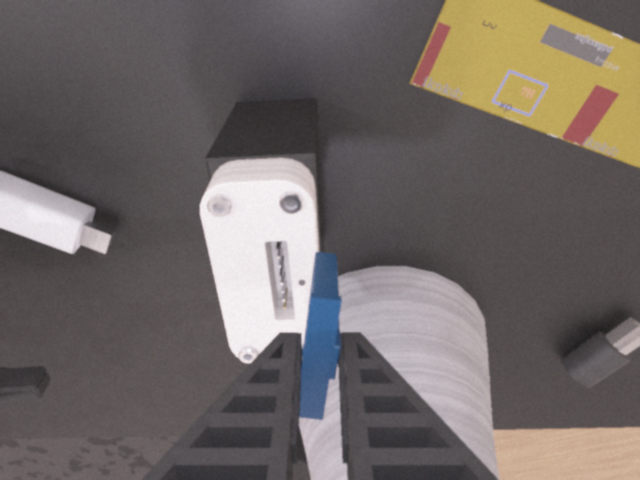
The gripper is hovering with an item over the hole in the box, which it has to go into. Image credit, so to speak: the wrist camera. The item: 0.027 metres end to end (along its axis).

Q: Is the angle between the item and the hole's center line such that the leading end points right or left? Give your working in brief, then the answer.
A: Leading end at [319, 300]
20 mm back along its center line: [317, 343]
If it were straight, that would be at [319, 360]
The difference has a component of 3.0 px left
At about 4.59 px/mm, that's 3.0 / 4.59 = 0.7 mm
Its rear end leans asin(0.7 / 20) = 2° that way, so its leading end points right
Final answer: right

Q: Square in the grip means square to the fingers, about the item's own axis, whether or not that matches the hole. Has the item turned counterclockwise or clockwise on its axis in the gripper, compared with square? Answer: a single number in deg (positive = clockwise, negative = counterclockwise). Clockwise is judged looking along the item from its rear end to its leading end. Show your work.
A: Across its leading end, its midline runs from [308, 299] to [330, 302]
Square in the fingers, that would run from [308, 300] to [330, 300]
So it's rolled about 7° clockwise
Final answer: 7

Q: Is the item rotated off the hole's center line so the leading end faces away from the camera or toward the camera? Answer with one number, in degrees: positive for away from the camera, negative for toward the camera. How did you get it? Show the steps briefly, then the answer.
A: Leading end at [319, 300]
20 mm back along its center line: [317, 343]
If it were straight, that would be at [319, 360]
The difference has a component of 14.6 px toward the camera
At about 3.25 px/mm, that's 14.6 / 3.25 = 4.5 mm
Its rear end leans asin(4.5 / 20) = 13° that way, so its leading end points away from the camera
Final answer: 13

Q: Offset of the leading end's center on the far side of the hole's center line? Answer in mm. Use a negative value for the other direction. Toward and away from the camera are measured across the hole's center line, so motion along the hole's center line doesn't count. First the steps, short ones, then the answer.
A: Leading end at [319, 300], hole at [280, 283]
Gap along the axis ≈ 8.5 mm
Pushed straight in, it lands at [319, 280]
Its miss has a component of 4.9 px toward the camera
Scale that way ≈ 2.88 px/mm
Offset = 4.9 / 2.88 = 1.7 mm
Final answer: -1.7

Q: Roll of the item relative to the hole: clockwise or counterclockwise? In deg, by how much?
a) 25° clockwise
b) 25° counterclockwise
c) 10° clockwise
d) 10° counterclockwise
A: c

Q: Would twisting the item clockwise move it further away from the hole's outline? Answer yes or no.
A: Yes
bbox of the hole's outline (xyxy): [264, 240, 295, 320]
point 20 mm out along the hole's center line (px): [274, 335]
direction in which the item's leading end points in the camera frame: [0.02, -0.34, 0.94]
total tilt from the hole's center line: 13°
